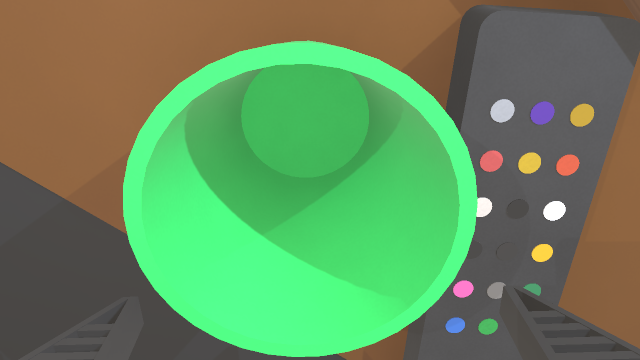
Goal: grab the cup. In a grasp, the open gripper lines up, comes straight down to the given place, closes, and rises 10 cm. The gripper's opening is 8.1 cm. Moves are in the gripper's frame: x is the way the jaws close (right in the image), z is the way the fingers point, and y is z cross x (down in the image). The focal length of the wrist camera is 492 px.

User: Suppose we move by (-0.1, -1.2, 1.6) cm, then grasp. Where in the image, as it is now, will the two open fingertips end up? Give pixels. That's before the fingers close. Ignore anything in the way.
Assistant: (150, 227) and (482, 217)

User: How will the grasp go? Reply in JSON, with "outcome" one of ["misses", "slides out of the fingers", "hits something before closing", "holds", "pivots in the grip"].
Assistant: {"outcome": "holds"}
